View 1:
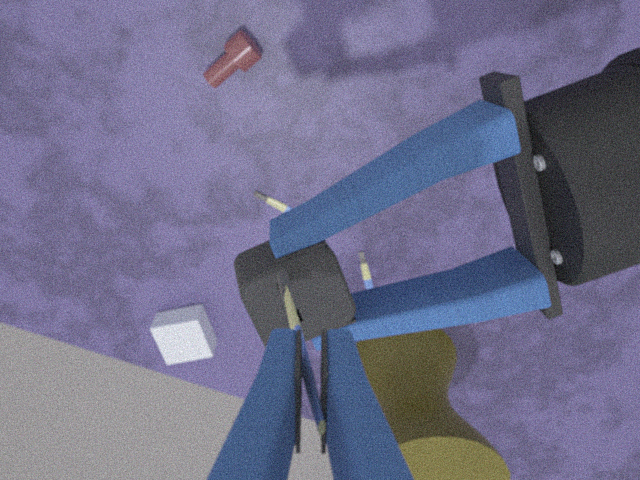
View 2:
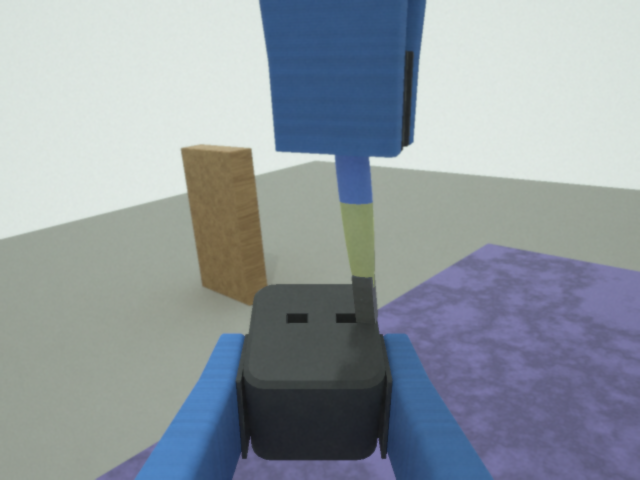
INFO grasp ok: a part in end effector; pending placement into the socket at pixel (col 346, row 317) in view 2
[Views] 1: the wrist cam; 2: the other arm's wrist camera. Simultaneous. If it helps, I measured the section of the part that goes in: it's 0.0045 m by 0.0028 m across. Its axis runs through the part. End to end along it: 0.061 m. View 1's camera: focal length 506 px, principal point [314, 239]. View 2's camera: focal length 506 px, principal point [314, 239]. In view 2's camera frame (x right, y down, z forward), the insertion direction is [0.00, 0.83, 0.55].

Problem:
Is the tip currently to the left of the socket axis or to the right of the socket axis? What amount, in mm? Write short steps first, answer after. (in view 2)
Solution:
Tip at [367, 319], socket at [346, 317]
Gap along the axis ≈ 0.5 mm
Pushed straight in, it lands at [367, 321]
Its miss has a component of 20.6 px to the right
Scale that way ≈ 4.34 px/mm
Offset = 20.6 / 4.34 = 4.7 mm
So: 4.7 mm right
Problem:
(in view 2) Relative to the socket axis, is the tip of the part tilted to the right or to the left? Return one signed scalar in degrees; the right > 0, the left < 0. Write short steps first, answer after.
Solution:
Tip at [367, 319]
30 mm back along its center line: [355, 201]
If it were straight, that would be at [376, 205]
The difference has a component of 20.5 px to the left
At about 5.04 px/mm, that's 20.5 / 5.04 = 4.1 mm
Its back end leans asin(4.1 / 30) = 8° that way, so its tip points to the right
So: 8
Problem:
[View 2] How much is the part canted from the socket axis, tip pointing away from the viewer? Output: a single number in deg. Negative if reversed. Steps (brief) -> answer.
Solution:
Tip at [367, 319]
30 mm back along its center line: [355, 201]
If it were straight, that would be at [376, 205]
The difference has a component of 4.8 px away from the viewer
At about 2.47 px/mm, that's 4.8 / 2.47 = 1.9 mm
Its back end leans asin(1.9 / 30) = 4° that way, so its tip points toward the viewer
So: -4
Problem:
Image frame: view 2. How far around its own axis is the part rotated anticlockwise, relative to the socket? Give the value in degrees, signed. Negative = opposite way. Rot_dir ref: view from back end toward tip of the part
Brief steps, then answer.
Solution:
Across its tip, its midline runs from [357, 318] to [376, 320]
Matched to the socket, that would run from [357, 320] to [377, 318]
So it's rolled about 21° clockwise
So: -21
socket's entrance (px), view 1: [283, 288]
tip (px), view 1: [281, 275]
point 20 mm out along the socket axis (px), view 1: [295, 317]
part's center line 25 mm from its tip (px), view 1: [294, 323]
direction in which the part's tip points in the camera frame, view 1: [-0.19, -0.46, 0.86]
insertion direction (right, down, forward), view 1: [-0.22, -0.33, 0.92]
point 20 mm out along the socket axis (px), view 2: [350, 246]
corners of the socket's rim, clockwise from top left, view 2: [336, 313], [356, 313], [357, 322], [336, 322]
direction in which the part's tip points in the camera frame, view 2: [0.13, 0.87, 0.48]
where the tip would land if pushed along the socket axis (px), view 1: [281, 274]
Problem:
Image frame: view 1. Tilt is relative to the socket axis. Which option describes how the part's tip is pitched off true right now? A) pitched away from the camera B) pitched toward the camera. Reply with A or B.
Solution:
B
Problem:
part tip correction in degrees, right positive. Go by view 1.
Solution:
-4
